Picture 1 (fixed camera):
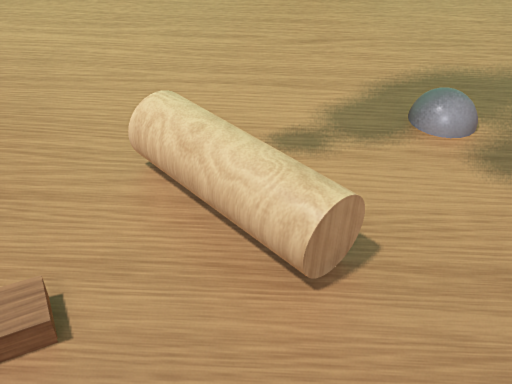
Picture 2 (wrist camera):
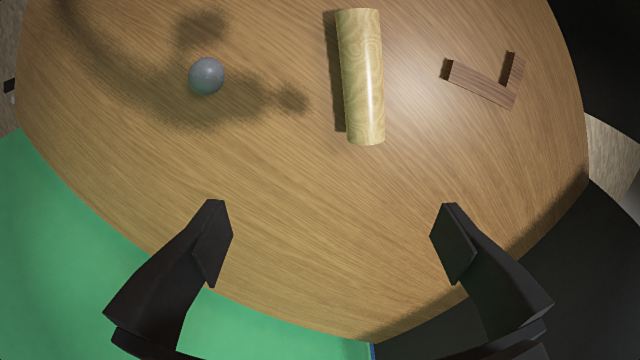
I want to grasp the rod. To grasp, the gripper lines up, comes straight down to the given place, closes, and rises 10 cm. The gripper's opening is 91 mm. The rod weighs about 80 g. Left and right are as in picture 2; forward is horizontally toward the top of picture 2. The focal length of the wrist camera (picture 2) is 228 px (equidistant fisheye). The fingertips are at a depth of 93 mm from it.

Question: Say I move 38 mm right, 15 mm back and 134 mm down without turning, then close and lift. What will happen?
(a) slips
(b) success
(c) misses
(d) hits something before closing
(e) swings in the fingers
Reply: b

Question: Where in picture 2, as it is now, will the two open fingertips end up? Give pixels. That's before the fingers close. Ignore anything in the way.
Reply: [318, 138] and [408, 142]

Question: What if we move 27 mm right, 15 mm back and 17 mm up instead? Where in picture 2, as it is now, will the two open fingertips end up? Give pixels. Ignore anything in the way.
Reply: [290, 275] and [483, 261]

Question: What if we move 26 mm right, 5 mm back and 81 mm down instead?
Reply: [302, 151] and [419, 155]

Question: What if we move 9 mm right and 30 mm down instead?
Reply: [263, 182] and [428, 185]

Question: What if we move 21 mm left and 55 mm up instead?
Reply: [132, 322] and [433, 347]
